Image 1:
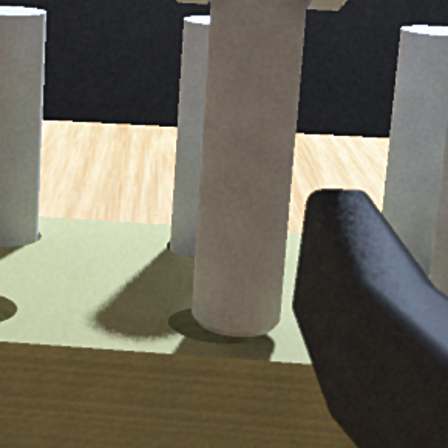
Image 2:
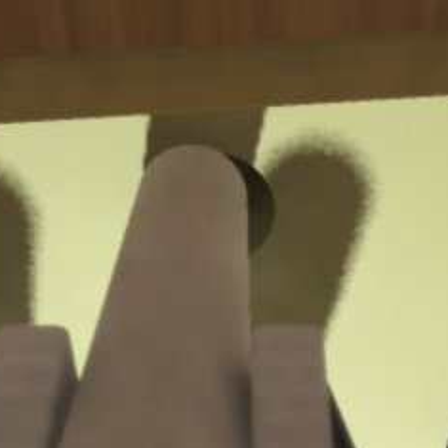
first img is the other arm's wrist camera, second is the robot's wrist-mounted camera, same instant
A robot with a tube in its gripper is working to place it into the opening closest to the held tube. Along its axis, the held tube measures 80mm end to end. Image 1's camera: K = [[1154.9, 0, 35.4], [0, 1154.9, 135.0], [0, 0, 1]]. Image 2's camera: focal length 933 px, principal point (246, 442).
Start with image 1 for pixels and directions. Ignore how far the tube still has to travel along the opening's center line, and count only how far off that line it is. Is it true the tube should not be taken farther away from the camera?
No
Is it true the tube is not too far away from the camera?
Yes
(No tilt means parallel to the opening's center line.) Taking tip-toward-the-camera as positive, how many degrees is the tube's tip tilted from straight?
-2 degrees
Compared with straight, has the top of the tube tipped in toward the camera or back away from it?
It has tipped 2 degrees in toward the camera.
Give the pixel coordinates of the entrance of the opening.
(215, 325)
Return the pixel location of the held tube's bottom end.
(235, 320)
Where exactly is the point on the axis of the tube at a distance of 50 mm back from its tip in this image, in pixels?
(258, 3)
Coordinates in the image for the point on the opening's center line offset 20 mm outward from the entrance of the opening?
(223, 205)
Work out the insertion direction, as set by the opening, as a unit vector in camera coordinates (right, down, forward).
[-0.03, 0.97, 0.22]
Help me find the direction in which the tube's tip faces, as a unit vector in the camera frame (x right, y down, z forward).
[-0.02, 0.97, 0.26]
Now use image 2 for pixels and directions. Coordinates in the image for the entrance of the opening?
(217, 211)
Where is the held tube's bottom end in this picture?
(192, 197)
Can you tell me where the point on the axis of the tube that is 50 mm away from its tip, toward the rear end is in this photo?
(166, 389)
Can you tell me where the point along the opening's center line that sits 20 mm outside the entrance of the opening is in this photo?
(213, 275)
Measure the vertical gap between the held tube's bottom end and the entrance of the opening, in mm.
2 mm
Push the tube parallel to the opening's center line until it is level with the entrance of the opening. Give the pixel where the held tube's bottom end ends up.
(193, 191)
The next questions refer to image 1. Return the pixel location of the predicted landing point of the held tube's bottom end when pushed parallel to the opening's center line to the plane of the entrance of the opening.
(234, 333)
